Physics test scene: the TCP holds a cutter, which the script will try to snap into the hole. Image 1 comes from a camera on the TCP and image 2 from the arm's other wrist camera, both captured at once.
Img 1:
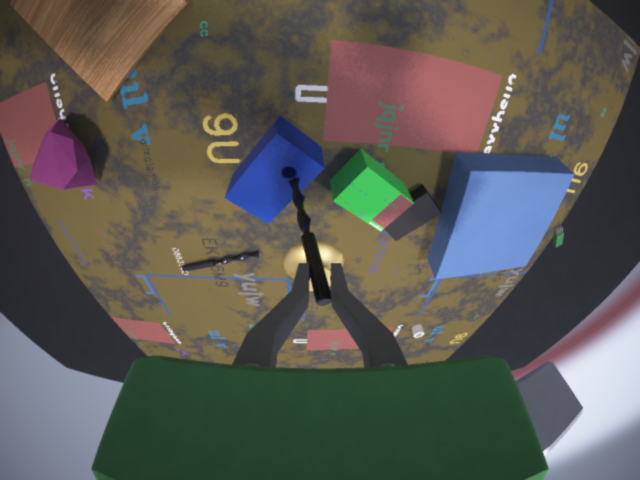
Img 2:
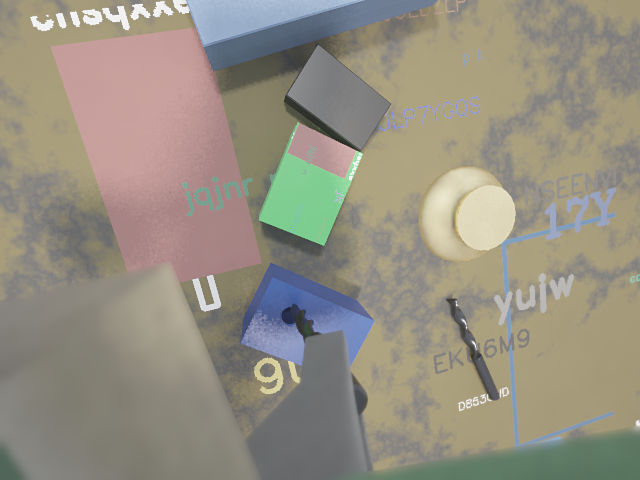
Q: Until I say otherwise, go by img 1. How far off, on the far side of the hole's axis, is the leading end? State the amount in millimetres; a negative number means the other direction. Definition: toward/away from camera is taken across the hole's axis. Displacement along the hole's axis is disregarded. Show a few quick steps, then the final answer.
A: Img 1: leading end at (294, 180), hole at (288, 173)
Img 2: leading end at (296, 310), hole at (290, 316)
Let g be the gap along the axis, d the offset away from img 1's camera, and s the offset to the right in img 1
s ≈ 3.7 mm
In img 1 it looks 4.3 mm out along the axis: 0.52 g + 0.85 d - 0.02 s = 4.3
In img 2 it looks 3.6 mm across the axis (right is positive): 1.0 d + 0.03 s = 3.6
Solving: g = 2.7 mm, d = 3.5 mm
Answer: 3.5
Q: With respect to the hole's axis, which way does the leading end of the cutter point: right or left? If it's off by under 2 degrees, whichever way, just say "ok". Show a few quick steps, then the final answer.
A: Leading end at (294, 180)
50 mm back along its center line: (308, 238)
If it were straight, that would be at (292, 235)
The difference has a component of 16.2 px right
At about 2.0 px/mm, that's 16.2 / 2.0 = 8.1 mm
Its tail end leans asin(8.1 / 50) = 9° that way, so its leading end points left
Answer: Left
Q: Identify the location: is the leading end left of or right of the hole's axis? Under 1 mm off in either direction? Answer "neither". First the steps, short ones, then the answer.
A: Leading end at (294, 180), hole at (288, 173)
Gap along the axis ≈ 2.7 mm
Pushed straight in, it lands at (294, 177)
Its miss has a component of 5.8 px right
Scale that way ≈ 1.58 px/mm
Offset = 5.8 / 1.58 = 3.7 mm
Answer: Right
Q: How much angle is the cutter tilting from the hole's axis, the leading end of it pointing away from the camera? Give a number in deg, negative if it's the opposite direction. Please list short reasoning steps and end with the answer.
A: If it were straight, the cutter would be seen about 33° from end-on
It's seen about 37° from end-on
Its tail end leans 37 - 33 = 4° away from the camera, so its leading end points towards the camera
Answer: -4
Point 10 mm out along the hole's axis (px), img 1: (288, 181)
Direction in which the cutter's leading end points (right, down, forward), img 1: [-0.21, -0.74, 0.64]
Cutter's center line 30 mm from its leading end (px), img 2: (306, 327)
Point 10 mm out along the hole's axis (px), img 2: (292, 325)
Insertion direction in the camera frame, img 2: [-0.17, -0.17, 0.97]
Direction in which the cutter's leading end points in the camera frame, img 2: [-0.19, -0.01, 0.98]
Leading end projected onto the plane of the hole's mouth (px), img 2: (295, 308)
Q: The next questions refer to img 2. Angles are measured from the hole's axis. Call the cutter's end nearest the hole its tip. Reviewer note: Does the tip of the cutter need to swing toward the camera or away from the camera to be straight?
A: The tip needs to swing 9° toward the camera.
